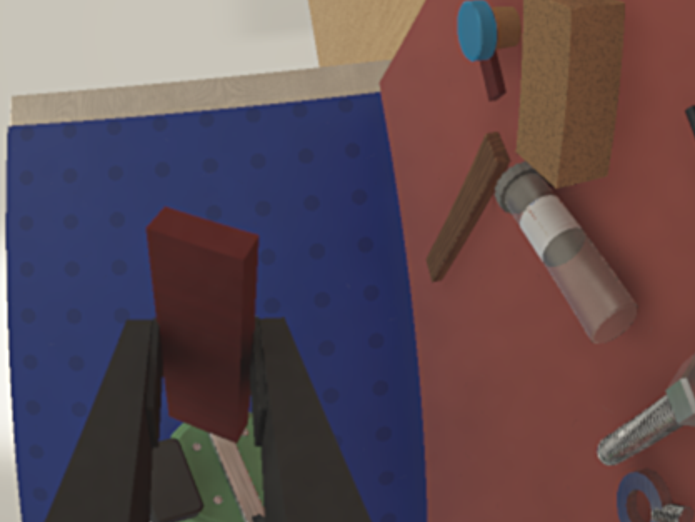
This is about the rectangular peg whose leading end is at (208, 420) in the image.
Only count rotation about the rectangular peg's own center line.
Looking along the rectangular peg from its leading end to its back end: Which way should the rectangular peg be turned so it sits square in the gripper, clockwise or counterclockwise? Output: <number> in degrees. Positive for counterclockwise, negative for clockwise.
-27
